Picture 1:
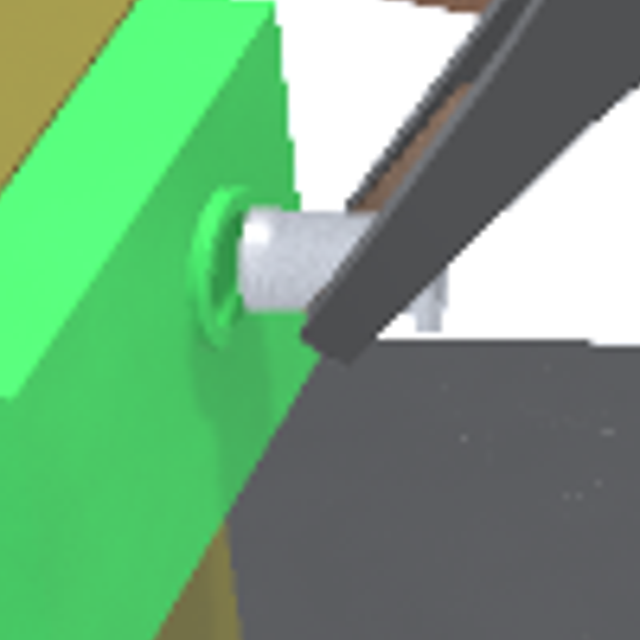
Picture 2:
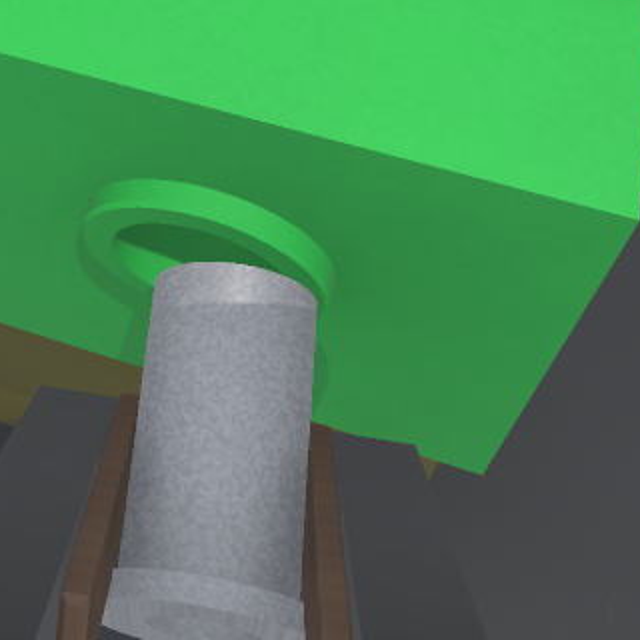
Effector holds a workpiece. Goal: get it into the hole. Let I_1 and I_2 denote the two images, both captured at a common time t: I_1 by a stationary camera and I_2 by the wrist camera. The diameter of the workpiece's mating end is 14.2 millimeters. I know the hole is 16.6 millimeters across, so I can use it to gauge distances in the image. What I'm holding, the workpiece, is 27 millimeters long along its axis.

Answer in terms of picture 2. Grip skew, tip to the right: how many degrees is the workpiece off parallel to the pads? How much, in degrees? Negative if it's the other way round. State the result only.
0
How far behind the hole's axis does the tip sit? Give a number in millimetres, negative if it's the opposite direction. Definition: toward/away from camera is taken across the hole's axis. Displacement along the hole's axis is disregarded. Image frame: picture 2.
0.0
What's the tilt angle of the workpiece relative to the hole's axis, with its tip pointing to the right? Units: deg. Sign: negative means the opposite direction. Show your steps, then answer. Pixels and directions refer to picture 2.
Tip at (235, 295)
20 mm back along its center line: (212, 537)
If it were straight, that would be at (174, 527)
The difference has a component of 39.6 px to the right
At about 12.94 px/mm, that's 39.6 / 12.94 = 3.1 mm
Its tail end leans asin(3.1 / 20) = 9° that way, so its tip points to the left
Answer: -9
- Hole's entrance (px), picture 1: (234, 270)
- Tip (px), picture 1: (251, 258)
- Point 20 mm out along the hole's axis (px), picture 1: (368, 288)
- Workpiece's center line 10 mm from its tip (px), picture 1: (321, 262)
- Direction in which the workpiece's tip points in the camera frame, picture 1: [-0.99, -0.05, 0.14]
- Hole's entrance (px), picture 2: (201, 270)
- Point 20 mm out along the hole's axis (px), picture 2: (137, 497)
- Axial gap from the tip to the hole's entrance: 1.2 mm
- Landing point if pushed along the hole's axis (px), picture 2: (238, 282)
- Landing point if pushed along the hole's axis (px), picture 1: (243, 257)
